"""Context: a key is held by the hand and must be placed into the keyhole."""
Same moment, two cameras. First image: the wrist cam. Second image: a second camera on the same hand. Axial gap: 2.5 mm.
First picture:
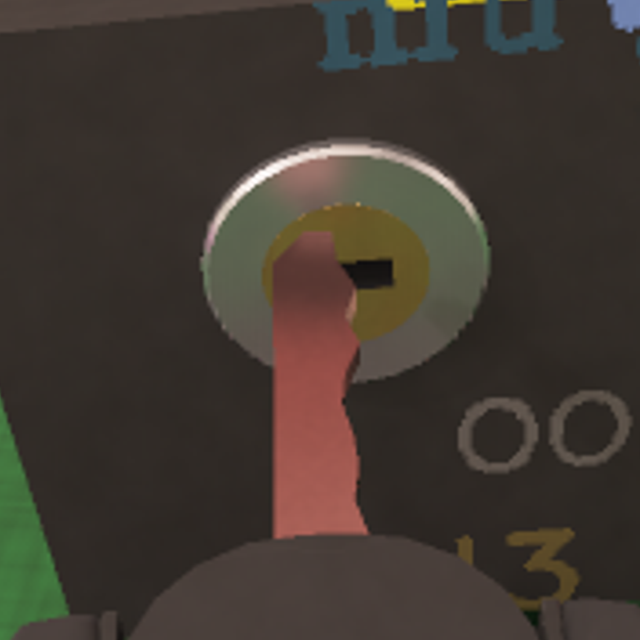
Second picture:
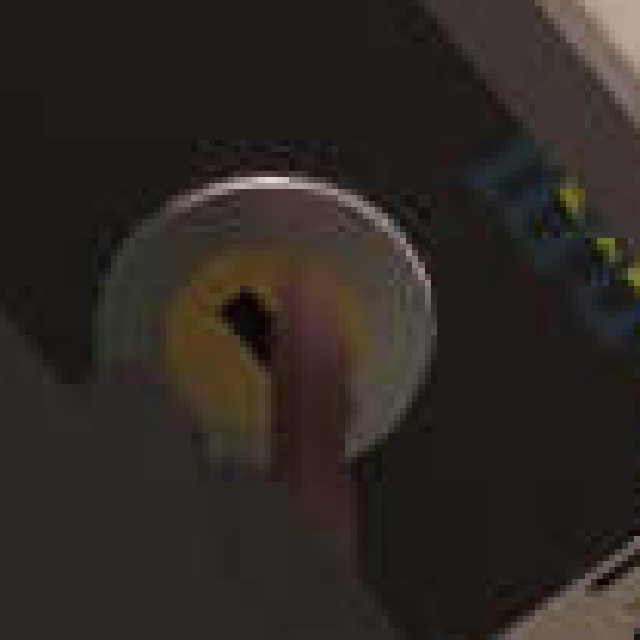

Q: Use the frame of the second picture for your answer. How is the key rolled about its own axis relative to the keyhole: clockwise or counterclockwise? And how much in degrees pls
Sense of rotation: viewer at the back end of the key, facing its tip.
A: 4° clockwise

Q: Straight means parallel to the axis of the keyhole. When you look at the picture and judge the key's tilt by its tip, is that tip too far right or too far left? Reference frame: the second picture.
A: The tip is too far right.

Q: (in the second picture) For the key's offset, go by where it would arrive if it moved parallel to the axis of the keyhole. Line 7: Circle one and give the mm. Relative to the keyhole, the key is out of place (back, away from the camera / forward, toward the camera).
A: Forward, toward the camera, 3.9 mm
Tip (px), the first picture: (318, 242)
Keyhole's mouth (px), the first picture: (345, 276)
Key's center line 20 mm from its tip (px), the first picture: (324, 459)
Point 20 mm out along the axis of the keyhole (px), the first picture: (354, 465)
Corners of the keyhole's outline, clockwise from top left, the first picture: (297, 265), (392, 257), (394, 286), (300, 294)
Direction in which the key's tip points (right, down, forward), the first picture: [-0.01, -0.83, 0.55]
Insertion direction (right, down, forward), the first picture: [-0.01, -0.77, 0.63]
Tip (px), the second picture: (317, 290)
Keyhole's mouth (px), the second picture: (265, 337)
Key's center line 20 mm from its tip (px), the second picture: (317, 483)
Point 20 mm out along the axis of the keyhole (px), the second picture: (288, 513)
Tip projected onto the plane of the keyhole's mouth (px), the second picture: (313, 271)
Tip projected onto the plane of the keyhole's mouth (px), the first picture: (317, 220)

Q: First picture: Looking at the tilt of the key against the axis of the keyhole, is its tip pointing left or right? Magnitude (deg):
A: 0°
